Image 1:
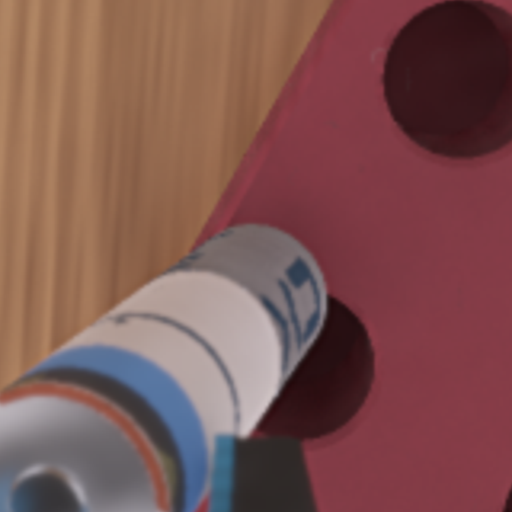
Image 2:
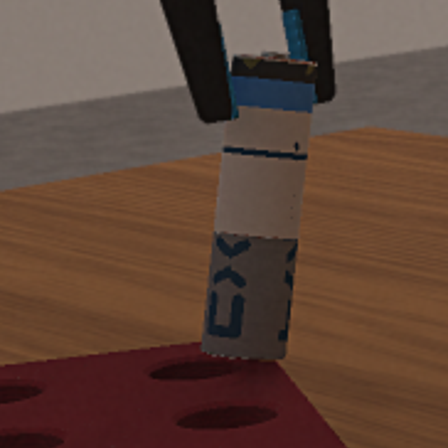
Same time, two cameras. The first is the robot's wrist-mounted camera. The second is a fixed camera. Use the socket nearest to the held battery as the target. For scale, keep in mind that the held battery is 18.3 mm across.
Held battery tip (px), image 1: x=255, y=295
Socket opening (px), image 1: x=296, y=367
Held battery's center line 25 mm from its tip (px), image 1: x=199, y=352
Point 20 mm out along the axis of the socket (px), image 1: x=299, y=421
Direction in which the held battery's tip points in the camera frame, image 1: [0.22, -0.09, 0.97]
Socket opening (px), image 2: x=195, y=367
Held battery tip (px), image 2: x=243, y=355
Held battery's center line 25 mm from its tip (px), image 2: x=255, y=240
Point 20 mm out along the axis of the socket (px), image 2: x=189, y=277
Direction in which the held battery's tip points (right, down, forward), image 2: [-0.10, 0.99, -0.03]
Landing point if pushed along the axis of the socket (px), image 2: x=244, y=368
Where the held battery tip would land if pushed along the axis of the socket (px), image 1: x=255, y=290
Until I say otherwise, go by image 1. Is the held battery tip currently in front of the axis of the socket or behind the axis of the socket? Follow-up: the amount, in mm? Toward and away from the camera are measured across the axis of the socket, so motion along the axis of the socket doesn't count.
10 mm in front
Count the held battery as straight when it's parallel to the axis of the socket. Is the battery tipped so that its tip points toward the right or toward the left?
Its tip points toward the right.
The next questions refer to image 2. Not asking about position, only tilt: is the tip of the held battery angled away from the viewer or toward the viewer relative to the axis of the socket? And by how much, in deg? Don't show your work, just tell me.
8.0° toward
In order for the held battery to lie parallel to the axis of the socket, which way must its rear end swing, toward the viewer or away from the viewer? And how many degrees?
8.0° toward
